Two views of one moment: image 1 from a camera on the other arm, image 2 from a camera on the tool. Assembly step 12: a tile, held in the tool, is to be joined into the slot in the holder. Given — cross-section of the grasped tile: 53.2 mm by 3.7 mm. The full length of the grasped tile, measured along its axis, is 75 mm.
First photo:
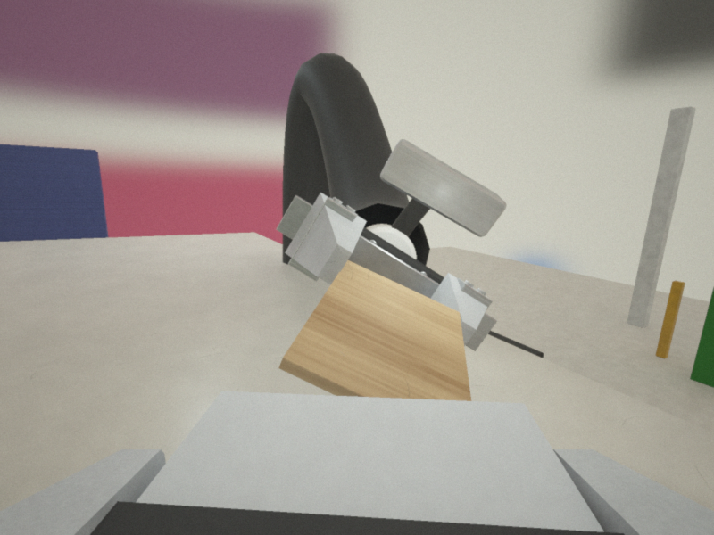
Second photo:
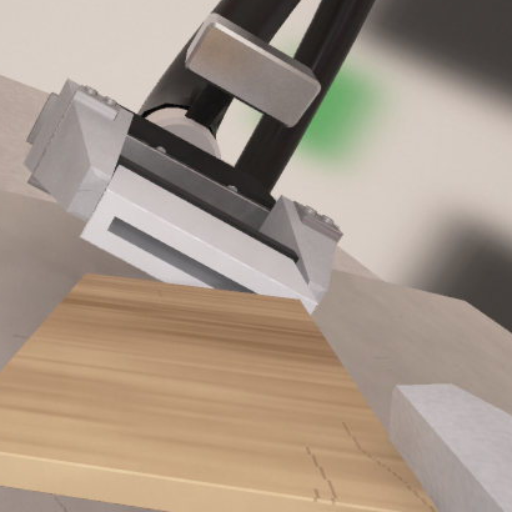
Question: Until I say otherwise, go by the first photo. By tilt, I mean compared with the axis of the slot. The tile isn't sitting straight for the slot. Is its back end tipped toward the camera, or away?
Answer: Toward

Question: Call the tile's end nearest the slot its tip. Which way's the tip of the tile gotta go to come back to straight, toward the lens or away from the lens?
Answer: Toward

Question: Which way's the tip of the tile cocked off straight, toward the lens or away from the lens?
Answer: Away

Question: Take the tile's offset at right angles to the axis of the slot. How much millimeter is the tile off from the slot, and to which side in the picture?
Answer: 1.7 mm to the right

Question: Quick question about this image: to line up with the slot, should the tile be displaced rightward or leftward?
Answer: It should be displaced leftward.

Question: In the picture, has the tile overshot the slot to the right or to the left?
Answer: It has overshot to the right.

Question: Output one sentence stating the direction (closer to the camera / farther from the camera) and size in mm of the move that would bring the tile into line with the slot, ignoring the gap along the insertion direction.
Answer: Move it 2.4 mm closer to the camera.

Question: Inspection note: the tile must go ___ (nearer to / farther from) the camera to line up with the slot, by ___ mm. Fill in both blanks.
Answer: Nearer to, 2.4 mm

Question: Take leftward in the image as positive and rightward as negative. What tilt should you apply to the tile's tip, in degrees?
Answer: -7°

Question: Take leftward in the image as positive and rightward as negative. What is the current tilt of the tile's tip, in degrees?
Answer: 7°
